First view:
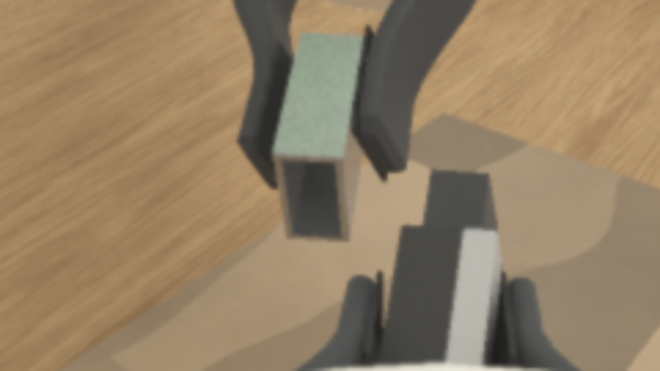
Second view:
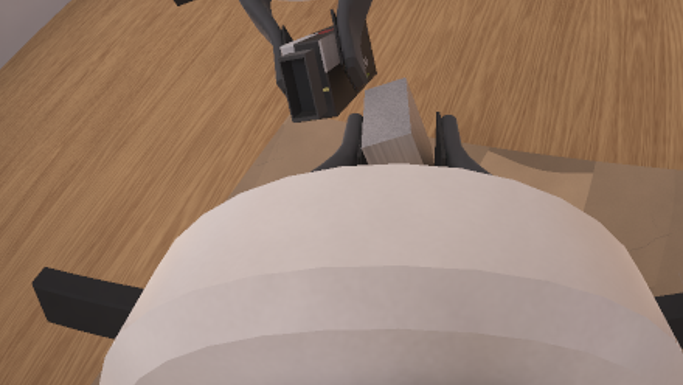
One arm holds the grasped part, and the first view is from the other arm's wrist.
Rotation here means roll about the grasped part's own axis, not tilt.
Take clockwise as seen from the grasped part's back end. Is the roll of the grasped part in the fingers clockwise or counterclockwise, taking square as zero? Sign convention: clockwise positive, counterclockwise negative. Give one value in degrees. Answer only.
-19.6
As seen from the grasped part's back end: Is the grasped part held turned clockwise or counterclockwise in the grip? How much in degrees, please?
19.6° counterclockwise
